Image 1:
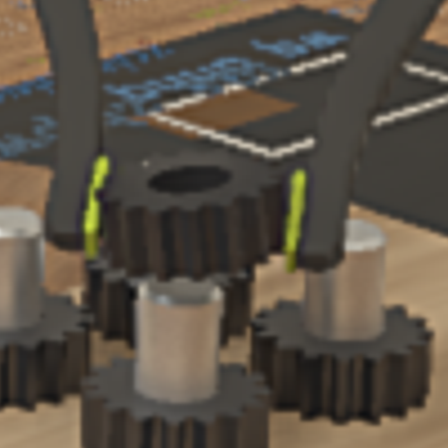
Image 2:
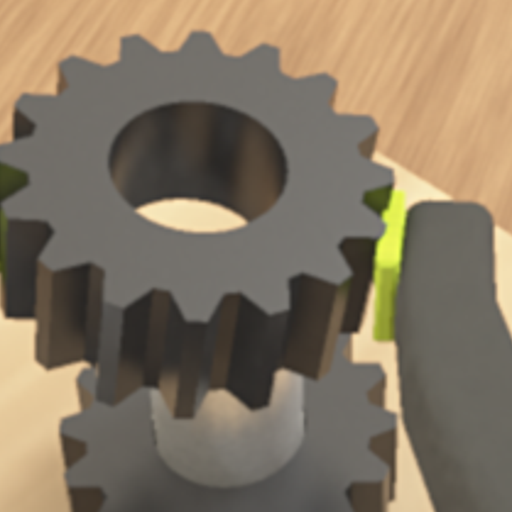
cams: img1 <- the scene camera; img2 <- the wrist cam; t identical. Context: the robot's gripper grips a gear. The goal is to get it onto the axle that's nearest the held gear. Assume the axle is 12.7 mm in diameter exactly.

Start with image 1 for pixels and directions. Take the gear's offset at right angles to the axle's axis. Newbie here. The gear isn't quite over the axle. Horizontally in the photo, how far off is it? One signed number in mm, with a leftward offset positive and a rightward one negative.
-2.3 mm

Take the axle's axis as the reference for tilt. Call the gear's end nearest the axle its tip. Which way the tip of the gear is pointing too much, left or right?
It points too much to the right.

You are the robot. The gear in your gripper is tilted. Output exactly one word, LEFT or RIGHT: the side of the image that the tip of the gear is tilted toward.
RIGHT

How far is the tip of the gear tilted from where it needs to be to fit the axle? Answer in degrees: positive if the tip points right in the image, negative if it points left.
+8°

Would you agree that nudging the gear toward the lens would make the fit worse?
No

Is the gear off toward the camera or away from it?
away
